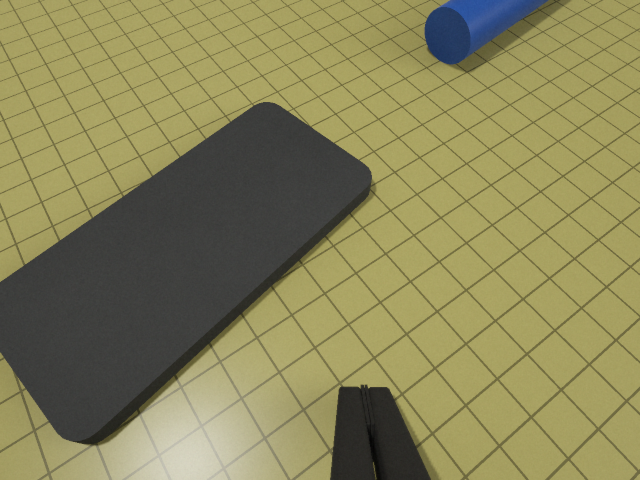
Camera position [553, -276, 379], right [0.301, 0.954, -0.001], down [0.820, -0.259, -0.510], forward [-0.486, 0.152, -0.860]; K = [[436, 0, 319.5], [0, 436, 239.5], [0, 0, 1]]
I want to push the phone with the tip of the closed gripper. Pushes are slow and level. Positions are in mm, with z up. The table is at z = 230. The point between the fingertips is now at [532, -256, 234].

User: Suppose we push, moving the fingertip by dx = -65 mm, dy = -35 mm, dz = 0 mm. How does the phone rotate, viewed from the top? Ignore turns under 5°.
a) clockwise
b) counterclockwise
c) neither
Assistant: c

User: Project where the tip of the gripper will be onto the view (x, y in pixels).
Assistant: [216, 257]

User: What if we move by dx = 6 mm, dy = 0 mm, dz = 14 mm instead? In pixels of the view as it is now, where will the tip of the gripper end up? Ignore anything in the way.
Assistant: [375, 414]

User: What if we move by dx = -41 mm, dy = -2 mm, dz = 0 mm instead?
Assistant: [317, 289]

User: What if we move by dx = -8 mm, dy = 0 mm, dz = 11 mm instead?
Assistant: [357, 367]
